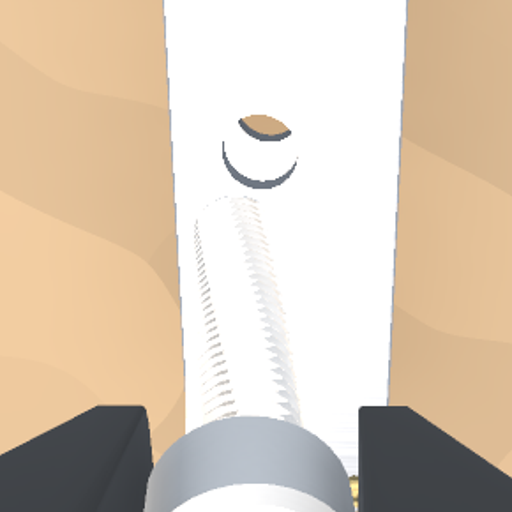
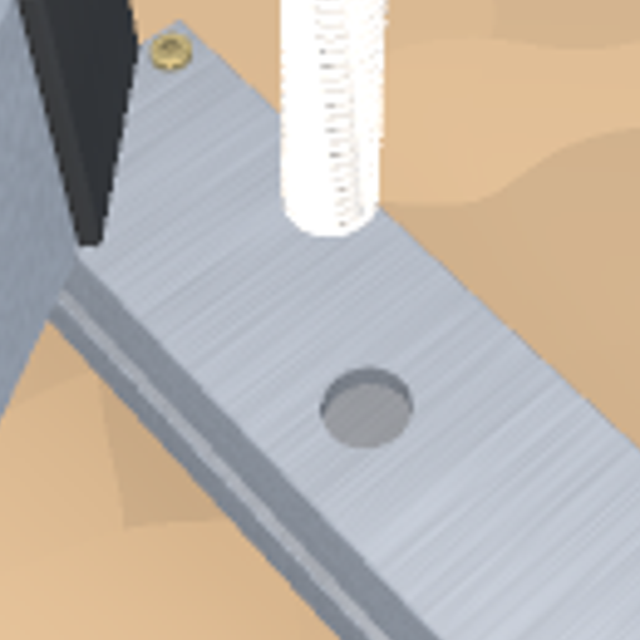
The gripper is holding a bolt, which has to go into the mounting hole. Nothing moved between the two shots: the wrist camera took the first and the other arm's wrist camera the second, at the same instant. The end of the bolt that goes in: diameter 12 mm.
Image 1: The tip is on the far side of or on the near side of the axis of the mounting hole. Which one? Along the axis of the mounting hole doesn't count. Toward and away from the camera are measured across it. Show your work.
Image 1: tip at (236, 235), mounting hole at (260, 152)
Image 2: tip at (329, 201), mounting hole at (366, 407)
Let g be the gap along the axis, d the offset away from image 1's camera, and s the offset to the right in image 1
s ≈ -1.1 mm
In image 1 it looks 11.1 mm out along the axis: 0.32 g + 0.95 d + 0.01 s = 11.1
In image 2 it looks 25.1 mm out along the axis: 0.5 g - 0.79 d + 0.36 s = 25.1
Solving: g = 45.3 mm, d = -3.6 mm
Final answer: Near side
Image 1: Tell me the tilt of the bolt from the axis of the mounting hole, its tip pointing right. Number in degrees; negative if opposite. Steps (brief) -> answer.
Tip at (236, 235)
50 mm back along its center line: (245, 422)
If it were straight, that would be at (197, 426)
The difference has a component of 45.7 px right
At about 10.09 px/mm, that's 45.7 / 10.09 = 4.5 mm
Its tail end leans asin(4.5 / 50) = 5° that way, so its tip points left
Final answer: -5
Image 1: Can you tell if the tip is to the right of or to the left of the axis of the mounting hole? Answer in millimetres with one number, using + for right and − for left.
-1.1
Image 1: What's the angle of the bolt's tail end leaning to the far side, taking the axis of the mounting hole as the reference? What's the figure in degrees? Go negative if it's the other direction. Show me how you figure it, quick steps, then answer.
Tip at (236, 235)
50 mm back along its center line: (245, 422)
If it were straight, that would be at (197, 426)
The difference has a component of 12.1 px to the near side
At about 8.6 px/mm, that's 12.1 / 8.6 = 1.4 mm
Its tail end leans asin(1.4 / 50) = 2° that way, so its tip points to the far side
Final answer: -2
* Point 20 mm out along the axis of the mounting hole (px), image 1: (252, 195)
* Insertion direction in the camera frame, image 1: [0.00, -0.56, 0.83]
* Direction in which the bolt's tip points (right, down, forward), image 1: [-0.10, -0.56, 0.83]
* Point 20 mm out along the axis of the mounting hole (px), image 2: (360, 329)
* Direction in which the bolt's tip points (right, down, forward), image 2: [-0.08, 0.72, 0.69]
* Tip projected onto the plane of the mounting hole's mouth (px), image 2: (347, 391)
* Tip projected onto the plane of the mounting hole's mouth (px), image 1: (257, 130)
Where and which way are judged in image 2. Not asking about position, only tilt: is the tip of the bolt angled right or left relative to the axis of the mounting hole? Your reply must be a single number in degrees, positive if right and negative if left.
-4
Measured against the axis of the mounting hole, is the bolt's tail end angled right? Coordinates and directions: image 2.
Yes
